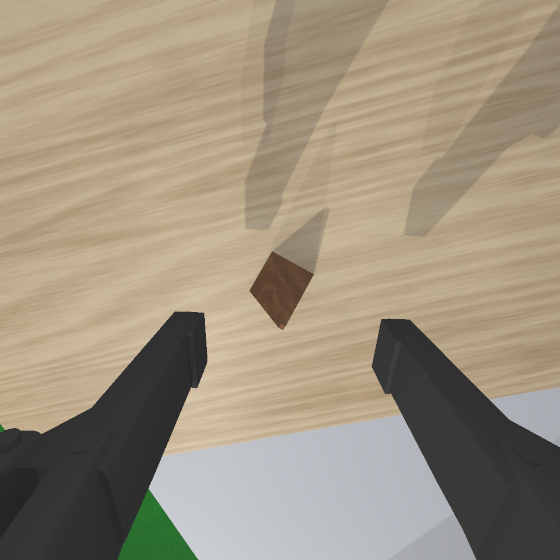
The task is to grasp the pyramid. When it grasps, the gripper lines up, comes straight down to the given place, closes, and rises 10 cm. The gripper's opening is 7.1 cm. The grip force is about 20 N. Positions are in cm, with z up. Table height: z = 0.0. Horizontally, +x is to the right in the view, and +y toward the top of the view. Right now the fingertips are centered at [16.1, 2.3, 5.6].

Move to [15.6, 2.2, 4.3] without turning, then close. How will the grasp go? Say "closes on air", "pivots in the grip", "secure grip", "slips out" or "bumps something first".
secure grip

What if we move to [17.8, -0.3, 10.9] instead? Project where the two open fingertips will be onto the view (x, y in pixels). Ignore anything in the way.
[227, 536] and [493, 541]

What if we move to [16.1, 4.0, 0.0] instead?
[227, 259] and [347, 264]

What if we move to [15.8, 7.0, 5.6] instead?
[182, 224] and [382, 232]

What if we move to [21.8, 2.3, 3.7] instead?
[334, 316] and [479, 321]
